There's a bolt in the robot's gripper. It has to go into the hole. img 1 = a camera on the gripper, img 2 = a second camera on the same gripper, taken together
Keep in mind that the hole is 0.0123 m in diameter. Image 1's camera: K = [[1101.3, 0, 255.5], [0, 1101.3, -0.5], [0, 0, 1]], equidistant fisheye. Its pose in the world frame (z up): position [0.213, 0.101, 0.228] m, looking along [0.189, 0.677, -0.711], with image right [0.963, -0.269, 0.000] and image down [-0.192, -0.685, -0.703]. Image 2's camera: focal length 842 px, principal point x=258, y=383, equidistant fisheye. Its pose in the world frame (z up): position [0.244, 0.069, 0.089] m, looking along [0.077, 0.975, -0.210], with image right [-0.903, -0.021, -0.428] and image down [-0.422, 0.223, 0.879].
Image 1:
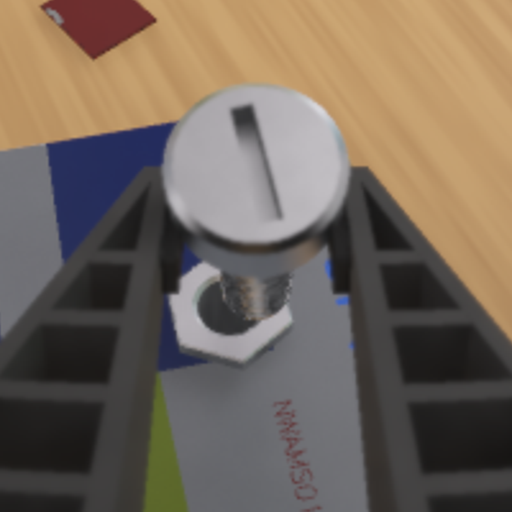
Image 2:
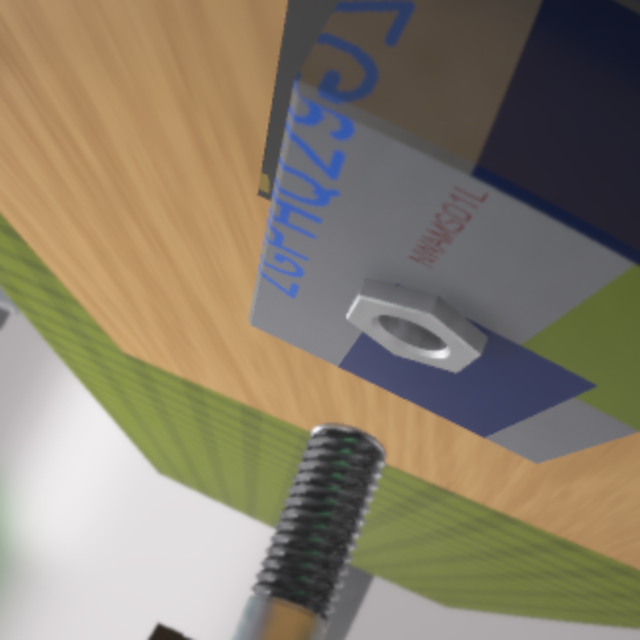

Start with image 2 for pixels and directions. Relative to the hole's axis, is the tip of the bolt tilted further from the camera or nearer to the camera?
further

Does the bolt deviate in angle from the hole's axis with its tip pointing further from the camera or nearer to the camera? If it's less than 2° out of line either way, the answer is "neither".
further

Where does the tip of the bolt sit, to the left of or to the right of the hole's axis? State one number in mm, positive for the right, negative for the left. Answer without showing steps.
-1.9

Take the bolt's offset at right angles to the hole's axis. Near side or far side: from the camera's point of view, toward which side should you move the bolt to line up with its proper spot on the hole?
Far side

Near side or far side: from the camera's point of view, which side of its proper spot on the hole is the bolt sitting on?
Near side

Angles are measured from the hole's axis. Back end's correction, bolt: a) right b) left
b

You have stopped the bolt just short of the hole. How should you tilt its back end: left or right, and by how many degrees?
Left, 4.7°
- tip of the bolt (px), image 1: x=256, y=287
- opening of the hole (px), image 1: x=229, y=304
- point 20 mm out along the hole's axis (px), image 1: x=226, y=249
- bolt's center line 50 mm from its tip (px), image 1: x=256, y=183
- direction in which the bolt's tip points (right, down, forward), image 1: [0.00, 0.51, 0.86]
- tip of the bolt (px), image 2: x=349, y=442
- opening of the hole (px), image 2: x=410, y=337
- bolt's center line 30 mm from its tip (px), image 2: x=280, y=632
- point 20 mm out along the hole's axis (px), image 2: x=362, y=446
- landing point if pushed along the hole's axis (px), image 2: x=408, y=312
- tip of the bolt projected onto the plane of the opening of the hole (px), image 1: x=256, y=346
